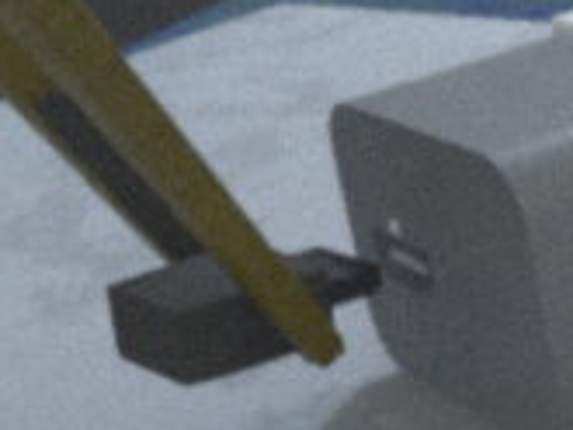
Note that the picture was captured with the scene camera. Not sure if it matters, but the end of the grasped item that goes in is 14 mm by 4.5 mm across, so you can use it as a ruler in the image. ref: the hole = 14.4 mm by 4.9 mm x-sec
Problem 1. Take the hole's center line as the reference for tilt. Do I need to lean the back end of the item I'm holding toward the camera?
No.
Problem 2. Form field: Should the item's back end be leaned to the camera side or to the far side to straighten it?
The back end should be leaned 11° to the far side.
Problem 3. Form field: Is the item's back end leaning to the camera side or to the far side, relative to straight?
The back end leans 11° to the camera side.
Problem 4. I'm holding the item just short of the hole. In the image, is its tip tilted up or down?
Down
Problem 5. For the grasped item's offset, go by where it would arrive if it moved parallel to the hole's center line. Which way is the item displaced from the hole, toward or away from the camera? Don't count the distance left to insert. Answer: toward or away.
toward
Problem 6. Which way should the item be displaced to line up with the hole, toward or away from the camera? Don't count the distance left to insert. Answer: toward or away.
away
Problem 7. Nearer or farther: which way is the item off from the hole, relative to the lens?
Nearer
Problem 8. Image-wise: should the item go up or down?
Down
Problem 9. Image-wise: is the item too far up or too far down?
Too far up
